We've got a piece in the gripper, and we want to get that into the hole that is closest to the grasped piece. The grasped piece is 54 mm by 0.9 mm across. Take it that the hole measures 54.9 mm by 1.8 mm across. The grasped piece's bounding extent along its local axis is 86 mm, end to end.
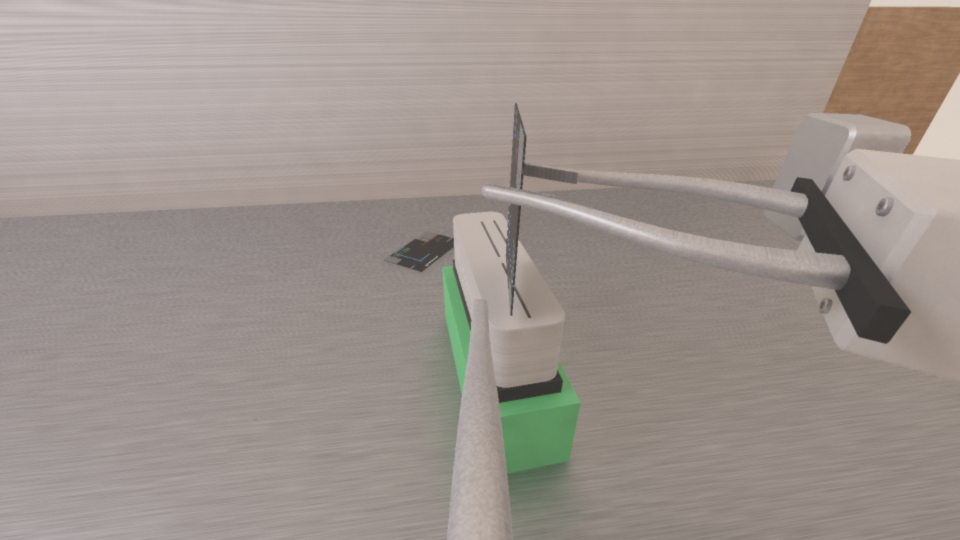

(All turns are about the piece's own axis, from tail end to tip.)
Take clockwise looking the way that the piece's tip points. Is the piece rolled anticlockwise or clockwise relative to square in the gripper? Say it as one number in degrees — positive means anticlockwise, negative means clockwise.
26.0
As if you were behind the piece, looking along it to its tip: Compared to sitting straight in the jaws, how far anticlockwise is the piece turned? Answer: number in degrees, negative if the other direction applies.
26.0
